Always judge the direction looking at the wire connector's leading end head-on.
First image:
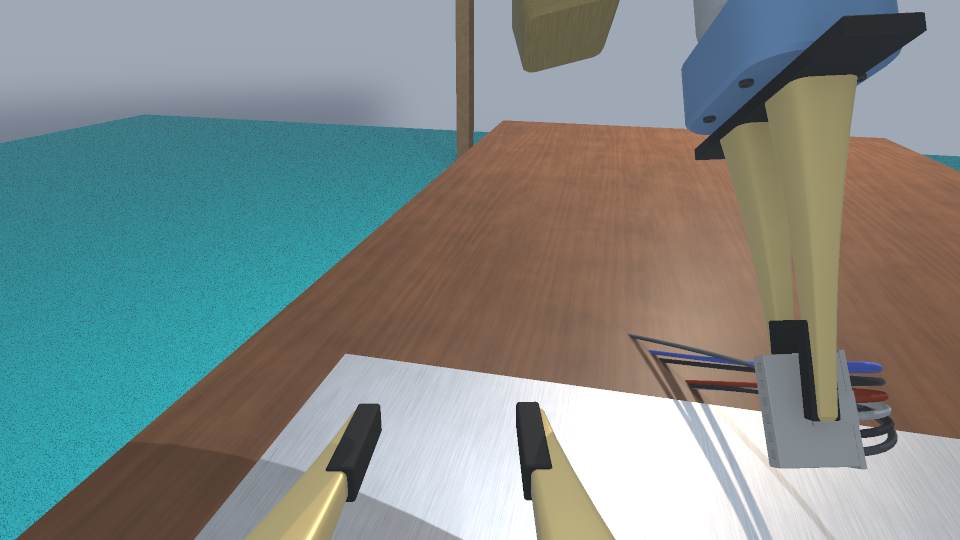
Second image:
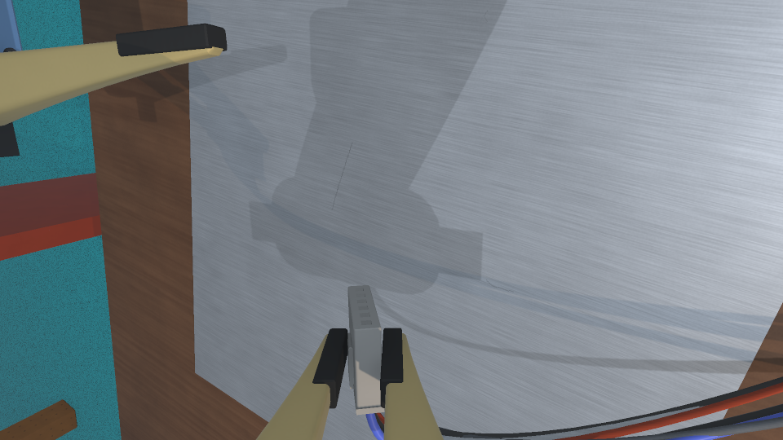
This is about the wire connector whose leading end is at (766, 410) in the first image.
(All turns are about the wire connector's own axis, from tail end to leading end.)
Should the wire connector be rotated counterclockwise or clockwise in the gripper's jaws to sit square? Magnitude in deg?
Clockwise, 9°
